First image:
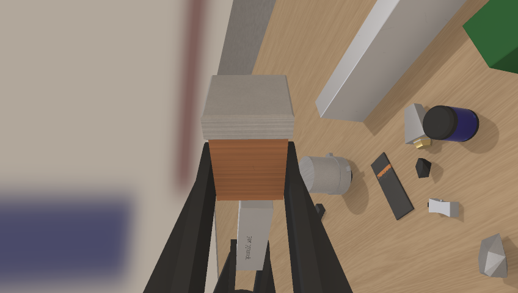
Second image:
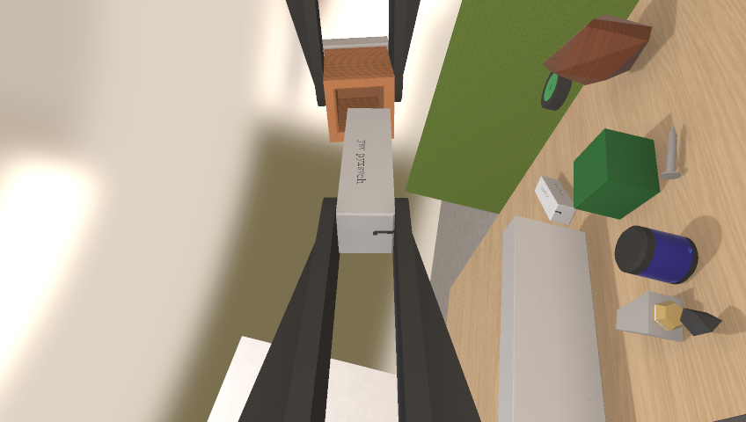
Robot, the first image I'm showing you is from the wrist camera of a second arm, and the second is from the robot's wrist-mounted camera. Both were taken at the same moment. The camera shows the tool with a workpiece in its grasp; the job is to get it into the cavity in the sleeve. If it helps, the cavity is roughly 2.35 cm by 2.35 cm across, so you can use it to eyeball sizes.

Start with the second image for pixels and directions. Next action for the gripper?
Swing the workpiece's tail end 5° right, pivoting on its leading end. Shift the workpiece 3.1 mm left. Then slide it straight in.
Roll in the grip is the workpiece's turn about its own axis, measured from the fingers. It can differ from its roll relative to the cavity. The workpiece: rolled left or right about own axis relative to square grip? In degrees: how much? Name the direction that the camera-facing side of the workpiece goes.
0°
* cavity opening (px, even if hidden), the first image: (250, 176)
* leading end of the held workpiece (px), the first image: (256, 195)
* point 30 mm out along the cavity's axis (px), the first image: (251, 210)
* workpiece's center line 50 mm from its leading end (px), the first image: (250, 242)
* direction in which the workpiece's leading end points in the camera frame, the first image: [0.08, -0.77, -0.64]
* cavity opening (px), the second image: (360, 111)
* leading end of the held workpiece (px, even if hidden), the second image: (369, 126)
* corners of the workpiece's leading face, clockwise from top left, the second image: (349, 108), (388, 109), (387, 142), (350, 142)
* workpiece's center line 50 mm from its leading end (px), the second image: (366, 194)
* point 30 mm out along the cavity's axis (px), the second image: (364, 144)
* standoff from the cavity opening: 15.9 mm
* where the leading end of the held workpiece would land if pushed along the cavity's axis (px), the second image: (366, 110)
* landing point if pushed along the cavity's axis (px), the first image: (256, 177)
